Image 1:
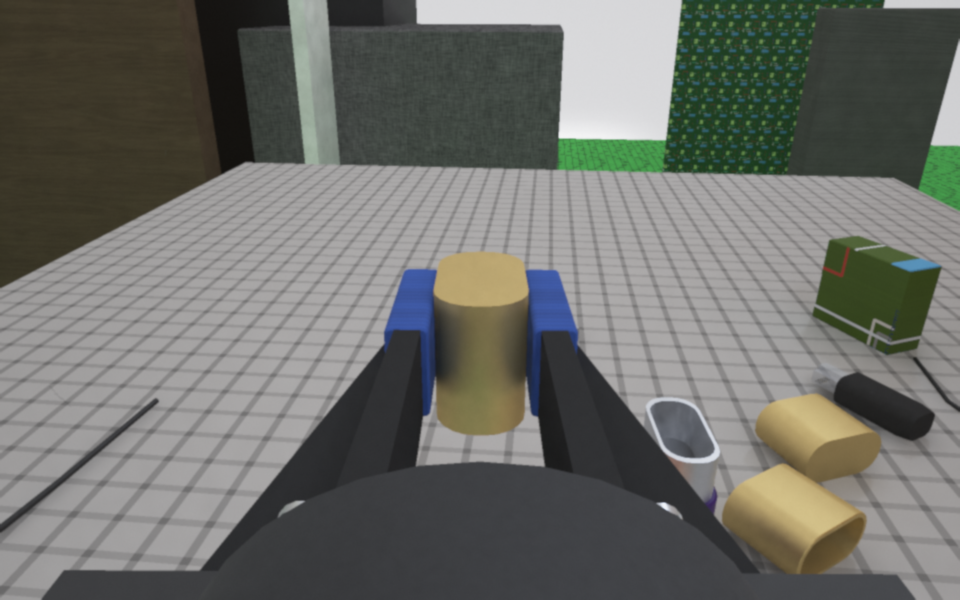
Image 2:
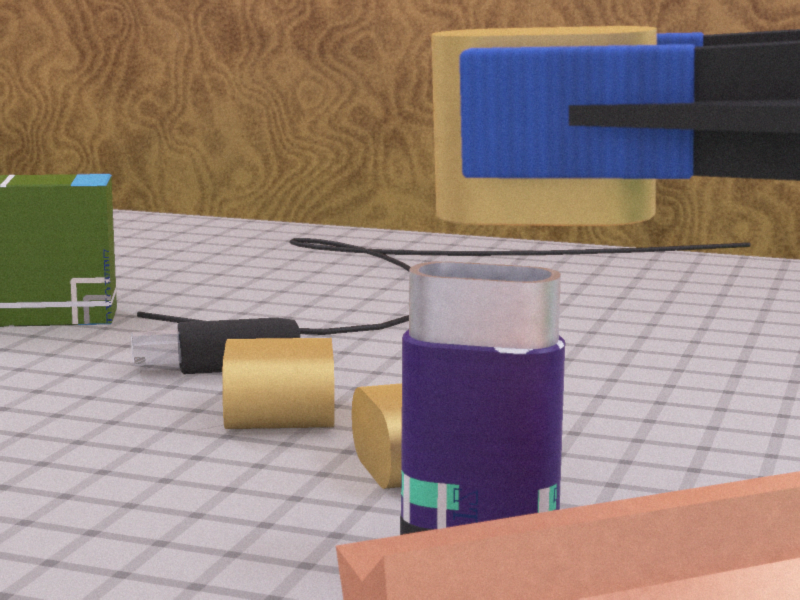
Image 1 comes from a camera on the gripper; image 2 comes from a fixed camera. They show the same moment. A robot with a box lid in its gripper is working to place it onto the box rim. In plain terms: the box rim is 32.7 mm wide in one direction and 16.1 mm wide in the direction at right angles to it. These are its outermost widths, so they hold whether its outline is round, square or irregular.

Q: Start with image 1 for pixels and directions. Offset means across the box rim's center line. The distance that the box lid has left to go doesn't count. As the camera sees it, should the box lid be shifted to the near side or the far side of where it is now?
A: the far side
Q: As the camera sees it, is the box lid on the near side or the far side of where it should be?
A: the near side
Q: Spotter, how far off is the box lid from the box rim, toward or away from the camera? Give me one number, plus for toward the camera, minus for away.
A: +31 mm
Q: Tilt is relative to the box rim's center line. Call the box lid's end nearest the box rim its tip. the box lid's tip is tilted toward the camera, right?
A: yes
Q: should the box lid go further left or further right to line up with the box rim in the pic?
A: further right
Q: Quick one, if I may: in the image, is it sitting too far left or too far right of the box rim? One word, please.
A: left
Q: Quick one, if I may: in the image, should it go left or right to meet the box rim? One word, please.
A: right
